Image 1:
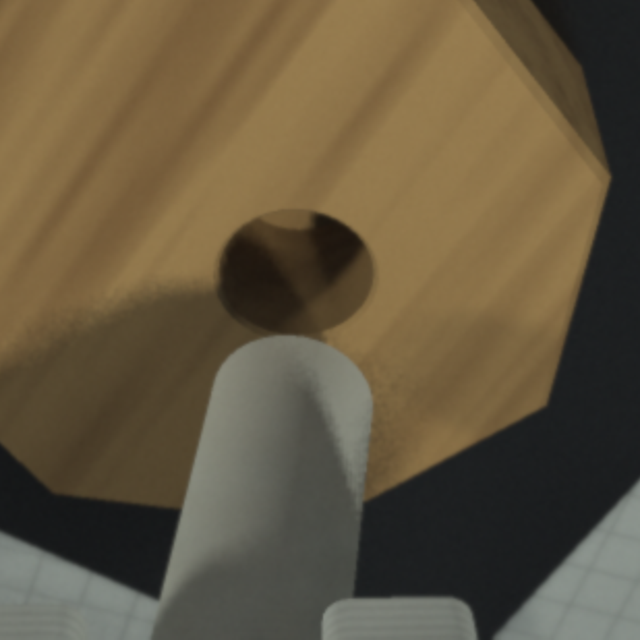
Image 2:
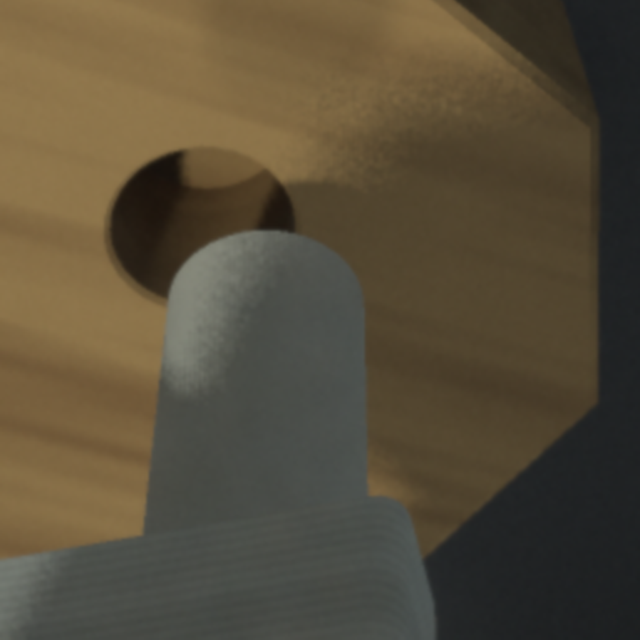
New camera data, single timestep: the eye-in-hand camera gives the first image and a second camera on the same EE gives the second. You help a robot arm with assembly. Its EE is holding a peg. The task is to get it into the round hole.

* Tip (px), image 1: x=292, y=402
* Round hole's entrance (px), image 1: x=296, y=276
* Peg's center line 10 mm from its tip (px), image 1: x=274, y=503
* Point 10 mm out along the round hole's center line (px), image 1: x=292, y=368
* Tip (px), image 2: x=266, y=306
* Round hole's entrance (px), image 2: x=202, y=230
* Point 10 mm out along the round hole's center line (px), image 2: x=198, y=330
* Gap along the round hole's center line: 9.0 mm
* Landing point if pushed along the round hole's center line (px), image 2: x=265, y=219
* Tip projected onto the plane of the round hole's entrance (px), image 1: x=295, y=319

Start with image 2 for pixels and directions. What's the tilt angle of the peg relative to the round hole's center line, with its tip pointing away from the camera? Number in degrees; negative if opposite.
-6

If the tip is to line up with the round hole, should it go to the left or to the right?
Left

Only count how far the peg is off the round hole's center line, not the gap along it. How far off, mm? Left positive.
-4.1 mm

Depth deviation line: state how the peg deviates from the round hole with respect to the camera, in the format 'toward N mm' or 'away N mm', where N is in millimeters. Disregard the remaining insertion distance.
toward 0.9 mm

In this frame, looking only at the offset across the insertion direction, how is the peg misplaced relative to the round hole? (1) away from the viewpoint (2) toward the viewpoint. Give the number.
2

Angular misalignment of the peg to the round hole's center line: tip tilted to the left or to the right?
Right
